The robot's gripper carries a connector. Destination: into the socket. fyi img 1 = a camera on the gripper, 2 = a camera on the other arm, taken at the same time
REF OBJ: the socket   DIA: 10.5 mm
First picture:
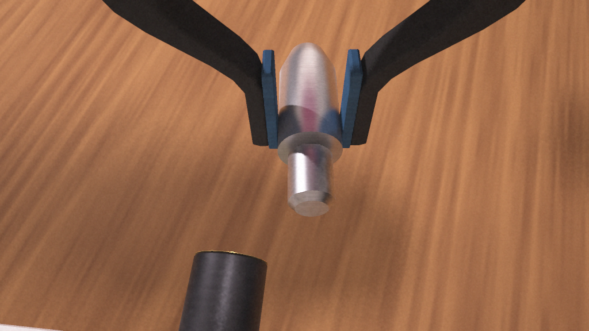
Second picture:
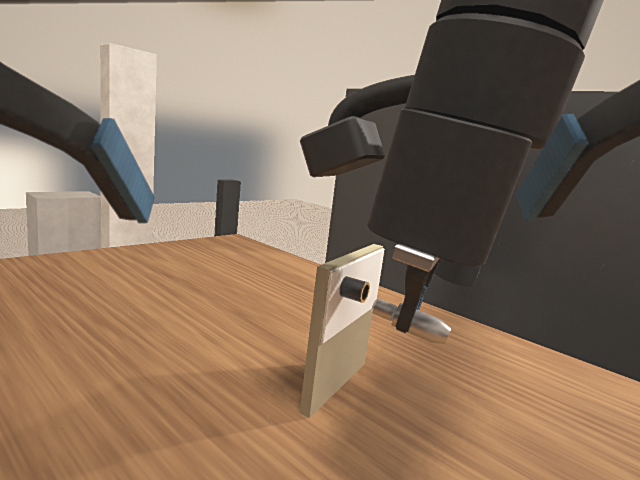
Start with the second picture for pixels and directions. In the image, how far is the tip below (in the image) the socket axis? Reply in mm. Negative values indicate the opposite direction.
+5.9
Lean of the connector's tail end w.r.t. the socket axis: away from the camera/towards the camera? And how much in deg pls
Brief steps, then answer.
If it were straight, the connector would be seen about 72° from end-on
It's seen about 80° from end-on
Its tail end leans 80 - 72 = 8° away from the camera, so its tip points towards the camera
=> away, 8 deg
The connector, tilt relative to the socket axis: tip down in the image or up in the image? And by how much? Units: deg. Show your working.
Tip at (373, 305)
30 mm back along its center line: (422, 325)
If it were straight, that would be at (423, 320)
The difference has a component of 5.3 px down in the image
At about 1.79 px/mm, that's 5.3 / 1.79 = 3.0 mm
Its tail end leans asin(3.0 / 30) = 6° that way, so its tip points up in the image
=> up, 6 deg
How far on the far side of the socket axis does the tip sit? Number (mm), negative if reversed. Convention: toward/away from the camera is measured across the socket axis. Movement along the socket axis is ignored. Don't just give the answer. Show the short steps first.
The second picture: tip at (373, 305), socket at (365, 292)
The first picture: tip at (311, 208), socket at (231, 260)
Let g be the gap along the axis, d the offset away from the second picture's camera, and s the offset downward in the second picture
s ≈ 5.9 mm
In the second picture it looks 6.7 mm out along the axis: 0.94 g + 0.34 d = 6.7
In the first picture it looks 14.0 mm across the axis (right is positive): -0.85 d + 0.52 s = 14.0
Solving: g = 11.8 mm, d = -12.9 mm
=> -12.9
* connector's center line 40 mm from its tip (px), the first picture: (307, 69)
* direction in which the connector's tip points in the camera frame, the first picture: [0.00, 0.83, -0.56]
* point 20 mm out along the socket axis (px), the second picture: (395, 301)
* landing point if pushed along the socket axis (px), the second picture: (355, 299)
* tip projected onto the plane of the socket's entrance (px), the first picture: (306, 268)
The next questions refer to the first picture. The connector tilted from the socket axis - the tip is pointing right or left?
right
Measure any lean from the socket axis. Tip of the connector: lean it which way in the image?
Left
